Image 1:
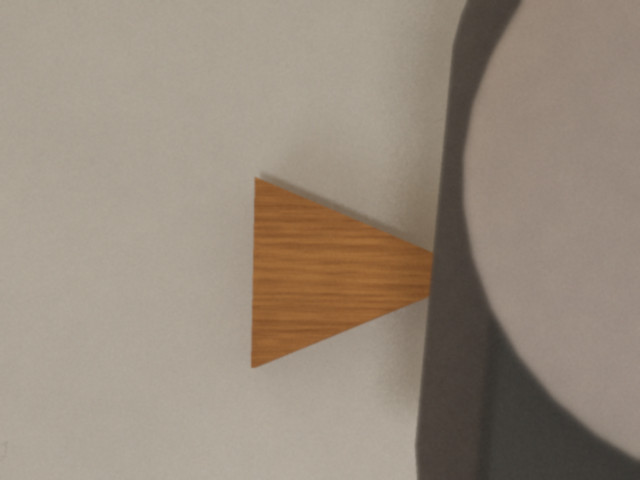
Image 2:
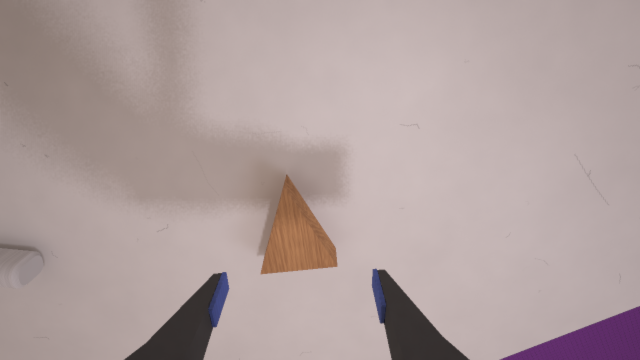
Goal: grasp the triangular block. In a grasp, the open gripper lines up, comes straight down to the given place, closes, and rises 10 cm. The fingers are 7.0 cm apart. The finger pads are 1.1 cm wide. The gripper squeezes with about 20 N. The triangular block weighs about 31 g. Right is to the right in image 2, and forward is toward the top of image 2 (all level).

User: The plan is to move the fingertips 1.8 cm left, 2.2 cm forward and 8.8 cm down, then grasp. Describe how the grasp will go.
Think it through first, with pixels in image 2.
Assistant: Open fingertips: (229, 168) and (329, 166)
Their height above the table: 1.3 cm
Way in: clear.
Between the pads: nothing. They close 0.5 cm to the side of it.
Answer: The fingers miss it, and close on air.
